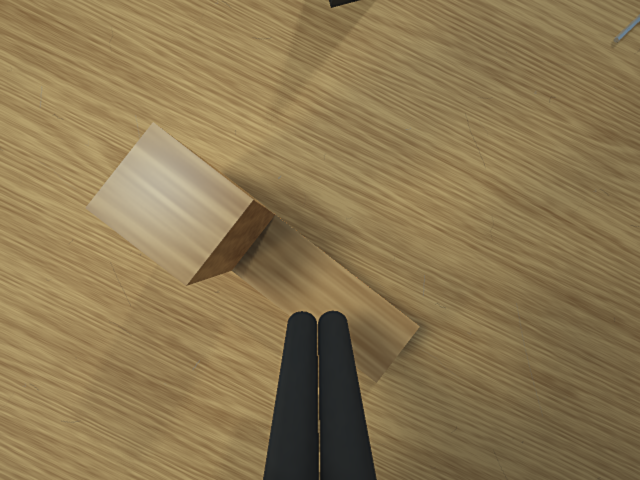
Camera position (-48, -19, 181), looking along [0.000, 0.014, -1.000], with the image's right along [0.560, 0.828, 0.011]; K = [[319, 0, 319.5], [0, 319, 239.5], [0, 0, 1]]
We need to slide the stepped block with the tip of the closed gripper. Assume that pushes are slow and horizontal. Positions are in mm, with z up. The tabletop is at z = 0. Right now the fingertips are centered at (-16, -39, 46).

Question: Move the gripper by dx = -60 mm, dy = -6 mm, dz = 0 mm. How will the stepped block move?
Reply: It slides along with almost no turn.
